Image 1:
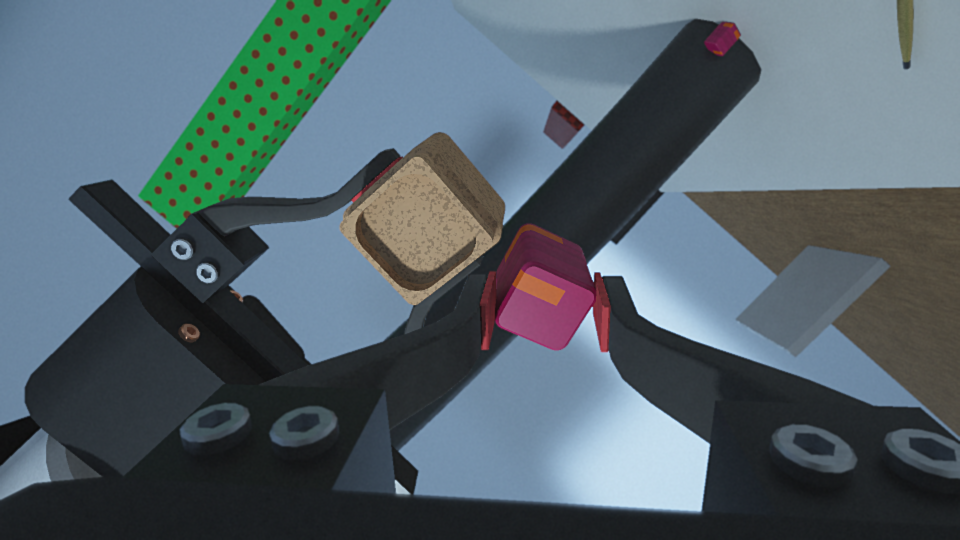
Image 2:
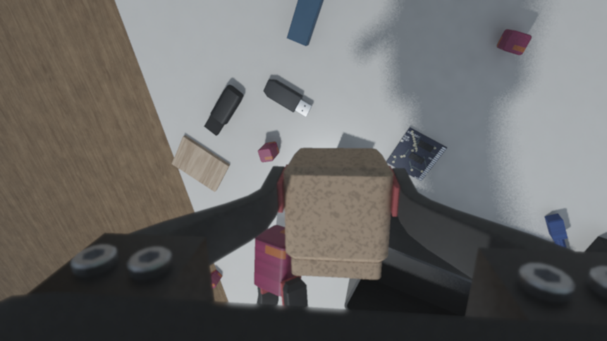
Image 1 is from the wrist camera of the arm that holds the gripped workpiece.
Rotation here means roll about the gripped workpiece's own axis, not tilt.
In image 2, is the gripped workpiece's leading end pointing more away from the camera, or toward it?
toward
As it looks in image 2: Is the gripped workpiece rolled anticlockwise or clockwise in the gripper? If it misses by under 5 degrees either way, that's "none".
anticlockwise
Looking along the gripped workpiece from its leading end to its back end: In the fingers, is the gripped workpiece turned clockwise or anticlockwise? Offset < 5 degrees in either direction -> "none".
anticlockwise
